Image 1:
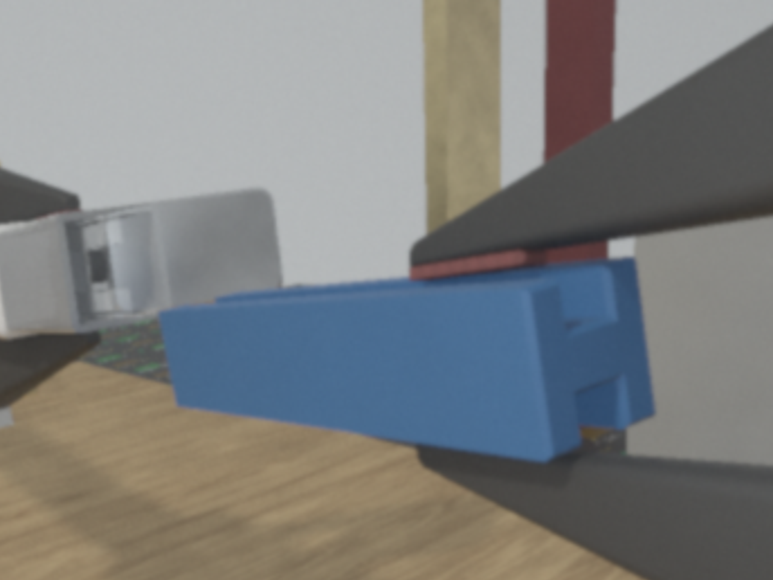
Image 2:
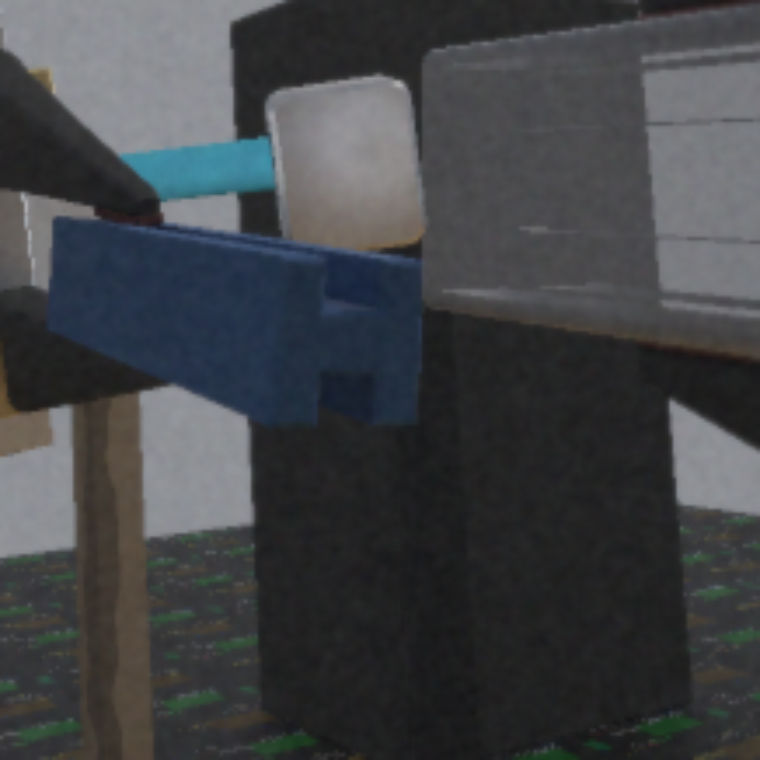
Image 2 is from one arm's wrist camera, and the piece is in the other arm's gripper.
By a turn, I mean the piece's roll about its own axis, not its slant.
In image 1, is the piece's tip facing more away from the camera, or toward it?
Away

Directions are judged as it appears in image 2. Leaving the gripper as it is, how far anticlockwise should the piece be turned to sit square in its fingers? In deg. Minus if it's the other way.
12
